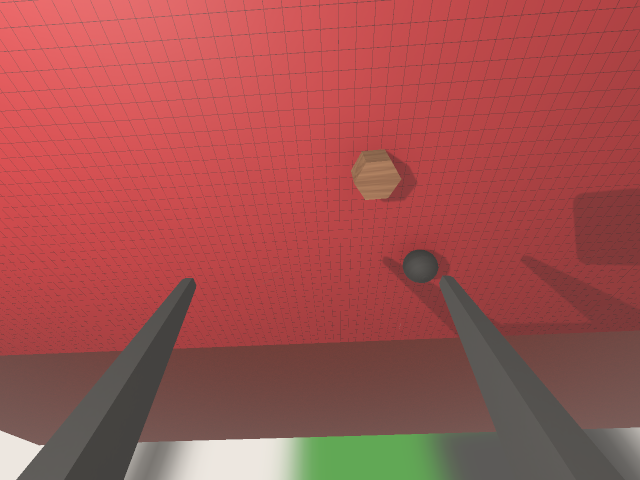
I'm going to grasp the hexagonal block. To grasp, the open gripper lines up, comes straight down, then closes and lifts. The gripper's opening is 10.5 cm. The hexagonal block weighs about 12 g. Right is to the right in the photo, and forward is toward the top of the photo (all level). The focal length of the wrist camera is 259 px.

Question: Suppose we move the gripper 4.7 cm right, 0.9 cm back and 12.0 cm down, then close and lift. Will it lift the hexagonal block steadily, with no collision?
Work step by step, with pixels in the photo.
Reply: Open fingertips: (310, 177) and (439, 176)
Their height above the table: 1.1 cm
Way in: clear.
The fingers overlap it by 1.2 cm from their tips.
Width at the pads: 3.5 cm
Once gripped, the pads press on it head-on.
Weight: about 12 g
Center of mass: (374, 174), 0.2 cm horizontally from the middle of where it's gripped
The pads can hold that.
Answer: Yes.

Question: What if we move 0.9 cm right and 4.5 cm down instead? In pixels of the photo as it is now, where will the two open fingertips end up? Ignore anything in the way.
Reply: (239, 221) and (426, 220)

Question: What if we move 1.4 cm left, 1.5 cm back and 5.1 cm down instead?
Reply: (210, 235) and (380, 234)

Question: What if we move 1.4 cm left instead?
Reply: (161, 281) and (407, 279)

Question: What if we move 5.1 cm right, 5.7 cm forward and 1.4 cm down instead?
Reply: (314, 132) and (627, 130)

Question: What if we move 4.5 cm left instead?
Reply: (88, 283) and (335, 280)

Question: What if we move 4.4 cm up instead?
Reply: (139, 395) and (496, 391)

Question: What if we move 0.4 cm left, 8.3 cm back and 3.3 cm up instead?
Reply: (211, 435) and (410, 432)

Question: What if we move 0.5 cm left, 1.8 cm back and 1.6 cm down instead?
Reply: (208, 281) and (410, 280)
